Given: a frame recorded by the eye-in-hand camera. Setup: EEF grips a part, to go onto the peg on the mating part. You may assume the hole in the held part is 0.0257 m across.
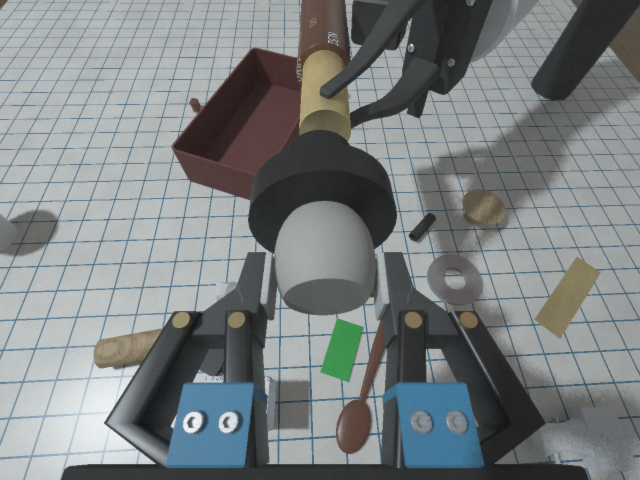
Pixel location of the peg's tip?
(325, 132)

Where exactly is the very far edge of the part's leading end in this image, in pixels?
(320, 182)

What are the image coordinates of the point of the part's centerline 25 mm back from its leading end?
(321, 200)

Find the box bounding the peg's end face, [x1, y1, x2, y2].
[299, 109, 350, 153]

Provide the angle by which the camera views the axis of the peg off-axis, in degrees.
38

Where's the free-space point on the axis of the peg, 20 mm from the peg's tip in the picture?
(325, 163)

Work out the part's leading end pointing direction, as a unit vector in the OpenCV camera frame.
[-0.04, -0.82, 0.57]

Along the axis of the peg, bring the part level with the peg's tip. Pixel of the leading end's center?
(319, 135)

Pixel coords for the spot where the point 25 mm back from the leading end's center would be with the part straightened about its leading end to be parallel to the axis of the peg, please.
(319, 201)

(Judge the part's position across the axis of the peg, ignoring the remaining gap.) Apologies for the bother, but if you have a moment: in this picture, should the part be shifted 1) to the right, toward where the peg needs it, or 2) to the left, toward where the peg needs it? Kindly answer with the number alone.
1

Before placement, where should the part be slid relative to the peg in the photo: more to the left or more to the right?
It should be slid more to the right.

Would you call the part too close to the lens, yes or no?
No

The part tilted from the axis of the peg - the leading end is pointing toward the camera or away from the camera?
Away

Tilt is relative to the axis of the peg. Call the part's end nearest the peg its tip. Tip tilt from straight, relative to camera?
2° away from the camera.
